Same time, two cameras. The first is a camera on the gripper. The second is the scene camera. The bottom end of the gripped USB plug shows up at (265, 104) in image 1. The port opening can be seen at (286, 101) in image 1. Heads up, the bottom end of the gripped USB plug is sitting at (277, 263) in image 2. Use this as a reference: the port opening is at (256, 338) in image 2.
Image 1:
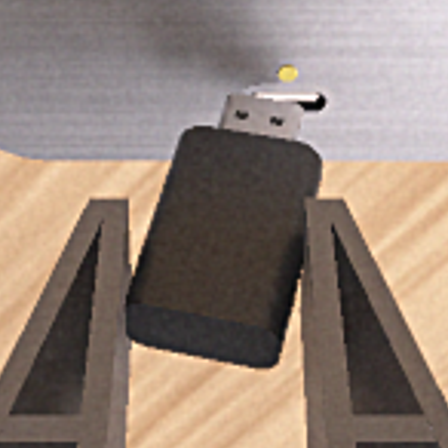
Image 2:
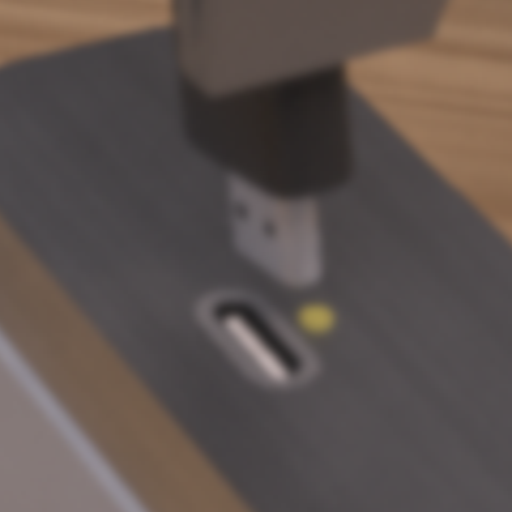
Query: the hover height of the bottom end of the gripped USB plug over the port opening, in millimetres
3.3 mm

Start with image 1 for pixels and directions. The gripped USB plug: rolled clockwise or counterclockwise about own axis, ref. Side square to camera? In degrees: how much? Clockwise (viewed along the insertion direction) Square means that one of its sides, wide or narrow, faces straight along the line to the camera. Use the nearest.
counterclockwise, 10.6 degrees

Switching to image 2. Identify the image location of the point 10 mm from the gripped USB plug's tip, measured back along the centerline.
(264, 115)

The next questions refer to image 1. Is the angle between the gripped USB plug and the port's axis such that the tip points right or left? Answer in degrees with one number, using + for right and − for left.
13.2

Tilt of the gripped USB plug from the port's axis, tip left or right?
right

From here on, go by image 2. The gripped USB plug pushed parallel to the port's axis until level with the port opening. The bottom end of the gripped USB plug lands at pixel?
(274, 306)

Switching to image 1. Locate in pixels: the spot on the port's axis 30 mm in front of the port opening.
(301, 335)

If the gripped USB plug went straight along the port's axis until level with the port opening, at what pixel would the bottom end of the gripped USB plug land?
(264, 83)

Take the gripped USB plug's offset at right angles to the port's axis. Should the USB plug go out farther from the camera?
Yes

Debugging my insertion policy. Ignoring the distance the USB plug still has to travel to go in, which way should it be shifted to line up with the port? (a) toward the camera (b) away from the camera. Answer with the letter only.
b

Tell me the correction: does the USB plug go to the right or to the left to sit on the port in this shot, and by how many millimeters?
To the right, 2.3 millimeters

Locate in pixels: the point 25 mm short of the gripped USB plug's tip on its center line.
(210, 299)

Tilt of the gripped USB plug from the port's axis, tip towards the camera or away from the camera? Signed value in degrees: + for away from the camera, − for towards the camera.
-1.0

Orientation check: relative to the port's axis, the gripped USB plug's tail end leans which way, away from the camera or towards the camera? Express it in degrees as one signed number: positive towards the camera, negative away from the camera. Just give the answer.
-1.0
